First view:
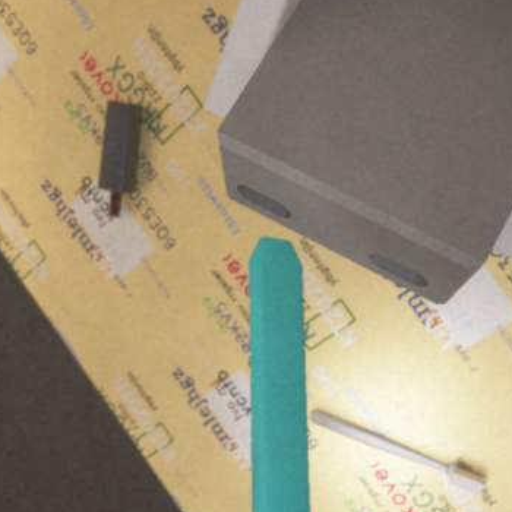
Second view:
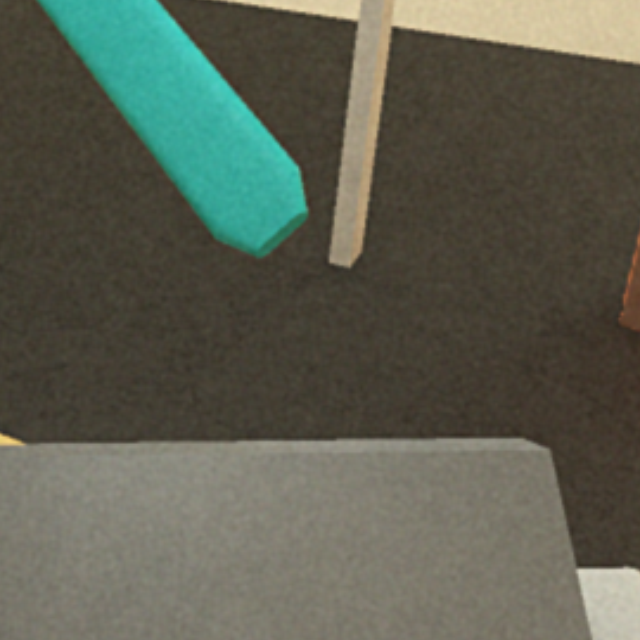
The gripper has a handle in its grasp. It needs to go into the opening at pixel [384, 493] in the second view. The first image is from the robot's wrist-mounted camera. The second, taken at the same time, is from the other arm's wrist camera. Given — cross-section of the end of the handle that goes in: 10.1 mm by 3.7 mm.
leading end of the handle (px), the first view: (275, 240)
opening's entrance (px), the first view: (263, 201)
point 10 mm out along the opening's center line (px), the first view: (240, 239)
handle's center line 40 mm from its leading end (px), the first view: (280, 482)
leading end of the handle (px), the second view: (281, 234)
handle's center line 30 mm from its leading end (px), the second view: (117, 28)
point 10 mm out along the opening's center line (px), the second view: (372, 400)
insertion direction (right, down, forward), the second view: [0.00, 0.83, -0.55]
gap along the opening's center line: 16 mm
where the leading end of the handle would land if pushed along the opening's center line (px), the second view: (295, 399)
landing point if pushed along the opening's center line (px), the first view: (318, 167)
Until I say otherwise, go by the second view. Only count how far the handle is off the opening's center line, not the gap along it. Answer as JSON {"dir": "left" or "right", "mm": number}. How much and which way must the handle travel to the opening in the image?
{"dir": "right", "mm": 7}
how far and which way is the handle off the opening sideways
7 mm left
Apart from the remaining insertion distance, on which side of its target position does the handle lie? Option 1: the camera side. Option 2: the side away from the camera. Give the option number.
1
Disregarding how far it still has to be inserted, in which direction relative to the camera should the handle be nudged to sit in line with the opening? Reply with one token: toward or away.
away
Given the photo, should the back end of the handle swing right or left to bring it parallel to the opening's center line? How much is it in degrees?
right, 30.2°
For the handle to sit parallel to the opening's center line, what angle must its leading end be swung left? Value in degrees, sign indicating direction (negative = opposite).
30.2
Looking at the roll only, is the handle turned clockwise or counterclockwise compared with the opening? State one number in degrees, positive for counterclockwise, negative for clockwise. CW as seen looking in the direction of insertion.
-32.1
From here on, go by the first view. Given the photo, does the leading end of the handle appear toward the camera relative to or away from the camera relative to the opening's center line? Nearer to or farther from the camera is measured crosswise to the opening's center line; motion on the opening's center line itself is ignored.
toward
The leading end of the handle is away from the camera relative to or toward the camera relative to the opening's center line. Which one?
toward
